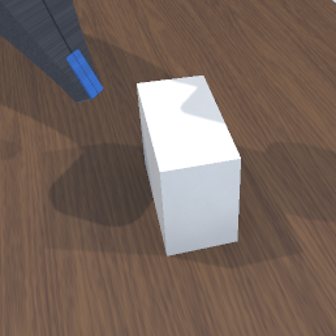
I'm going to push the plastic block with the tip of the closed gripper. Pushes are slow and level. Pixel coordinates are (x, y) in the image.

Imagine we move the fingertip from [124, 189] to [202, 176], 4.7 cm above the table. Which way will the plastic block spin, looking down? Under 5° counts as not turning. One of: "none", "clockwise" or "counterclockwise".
counterclockwise

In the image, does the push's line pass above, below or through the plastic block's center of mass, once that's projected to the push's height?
Below it

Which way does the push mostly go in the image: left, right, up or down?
right
